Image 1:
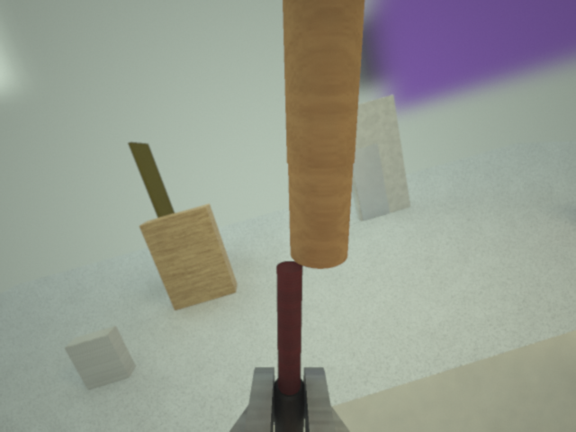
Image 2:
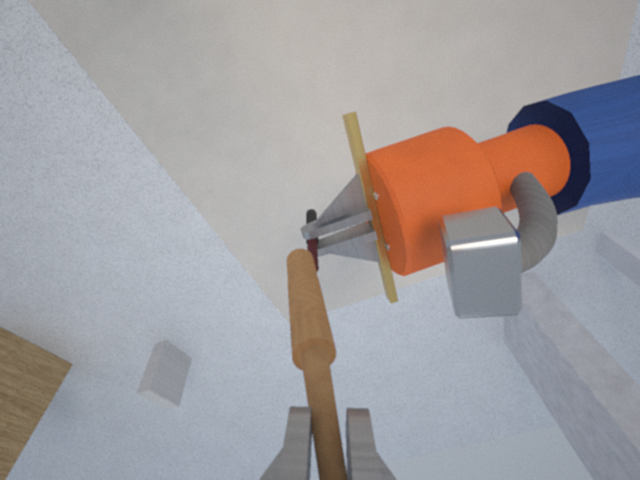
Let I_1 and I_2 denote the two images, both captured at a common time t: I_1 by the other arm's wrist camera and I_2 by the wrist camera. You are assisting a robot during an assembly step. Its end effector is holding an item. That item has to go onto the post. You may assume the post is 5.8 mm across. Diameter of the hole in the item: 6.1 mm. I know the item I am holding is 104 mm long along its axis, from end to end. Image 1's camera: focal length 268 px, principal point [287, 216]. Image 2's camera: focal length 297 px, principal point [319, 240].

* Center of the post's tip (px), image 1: [289, 266]
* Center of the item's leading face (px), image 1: [318, 254]
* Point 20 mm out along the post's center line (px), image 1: [289, 175]
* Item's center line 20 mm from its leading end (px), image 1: [320, 170]
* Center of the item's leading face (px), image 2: [299, 260]
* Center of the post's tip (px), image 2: [313, 268]
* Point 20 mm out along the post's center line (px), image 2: [313, 290]
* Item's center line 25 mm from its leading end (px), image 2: [304, 287]
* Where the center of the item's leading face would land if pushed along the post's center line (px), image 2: [299, 259]
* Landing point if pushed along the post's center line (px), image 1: [318, 257]
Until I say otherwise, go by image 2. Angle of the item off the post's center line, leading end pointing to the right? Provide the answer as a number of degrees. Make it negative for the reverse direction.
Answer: -5
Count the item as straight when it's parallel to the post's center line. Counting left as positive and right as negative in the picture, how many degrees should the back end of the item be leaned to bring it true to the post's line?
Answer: 5°
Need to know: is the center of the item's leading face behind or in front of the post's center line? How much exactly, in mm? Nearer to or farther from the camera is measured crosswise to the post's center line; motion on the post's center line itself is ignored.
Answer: 5 mm in front
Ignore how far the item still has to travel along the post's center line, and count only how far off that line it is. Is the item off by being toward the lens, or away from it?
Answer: Toward the lens, 5 mm.
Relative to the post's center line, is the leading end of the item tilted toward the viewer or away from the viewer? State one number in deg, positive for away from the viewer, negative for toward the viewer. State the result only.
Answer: 0
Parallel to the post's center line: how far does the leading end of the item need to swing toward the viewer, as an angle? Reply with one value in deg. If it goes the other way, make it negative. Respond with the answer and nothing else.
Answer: 0
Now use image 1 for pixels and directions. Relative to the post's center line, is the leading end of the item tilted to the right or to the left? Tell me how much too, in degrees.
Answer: 1° right
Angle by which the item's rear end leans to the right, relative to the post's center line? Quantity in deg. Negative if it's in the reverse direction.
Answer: -1
